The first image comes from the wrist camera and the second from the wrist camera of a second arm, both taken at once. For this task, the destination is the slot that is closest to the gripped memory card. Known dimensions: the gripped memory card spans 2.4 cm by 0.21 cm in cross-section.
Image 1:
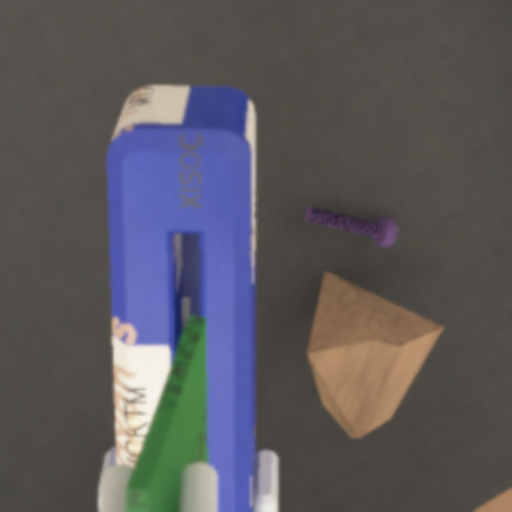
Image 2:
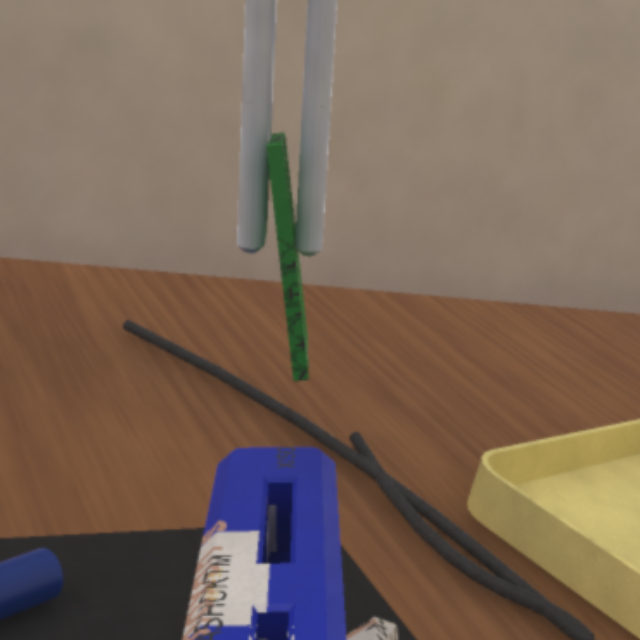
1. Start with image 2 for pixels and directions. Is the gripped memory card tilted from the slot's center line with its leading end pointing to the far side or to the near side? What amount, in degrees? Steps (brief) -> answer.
If it were straight, the gripped memory card would be seen about 72° from end-on
It's seen about 75° from end-on
Its rear end leans 75 - 72 = 3° to the far side, so its leading end points to the near side
Answer: Near side, 3 deg

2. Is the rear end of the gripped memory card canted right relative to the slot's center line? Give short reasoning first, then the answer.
Leading end at (301, 357)
30 mm back along its center line: (278, 151)
If it were straight, that would be at (299, 151)
The difference has a component of 21.4 px left
At about 7.14 px/mm, that's 21.4 / 7.14 = 3.0 mm
Its rear end leans asin(3.0 / 30) = 6° that way, so its leading end points right
Answer: No

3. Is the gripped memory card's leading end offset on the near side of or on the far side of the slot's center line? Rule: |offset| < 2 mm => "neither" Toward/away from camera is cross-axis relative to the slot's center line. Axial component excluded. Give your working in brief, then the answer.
Image 2: leading end at (301, 357), slot at (278, 516)
Image 1: leading end at (199, 406), slot at (187, 318)
Let g be the gap along the axis, d the offset away from image 2's camera, and s the offset to the right in image 2
s ≈ 3.6 mm
In image 2 it looks 22.3 mm out along the axis: 0.89 g + 0.45 d - 0.01 s = 22.3
In image 1 it looks 9.8 mm out along the axis: 0.53 g - 0.83 d - 0.14 s = 9.8
Solving: g = 23.7 mm, d = 2.7 mm
Answer: Far side

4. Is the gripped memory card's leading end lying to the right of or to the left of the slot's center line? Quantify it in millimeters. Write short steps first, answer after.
Leading end at (301, 357), slot at (278, 516)
Gap along the axis ≈ 23.6 mm
Pushed straight in, it lands at (302, 507)
Its miss has a component of 24.1 px right
Scale that way ≈ 6.72 px/mm
Offset = 24.1 / 6.72 = 3.6 mm
Answer: Right, 3.6 mm
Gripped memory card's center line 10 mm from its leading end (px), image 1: (183, 458)
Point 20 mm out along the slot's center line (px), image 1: (173, 407)
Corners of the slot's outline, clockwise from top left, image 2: (268, 478), (292, 478), (290, 560), (261, 560)
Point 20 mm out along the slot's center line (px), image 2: (276, 387)
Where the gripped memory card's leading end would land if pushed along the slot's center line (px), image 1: (211, 300)
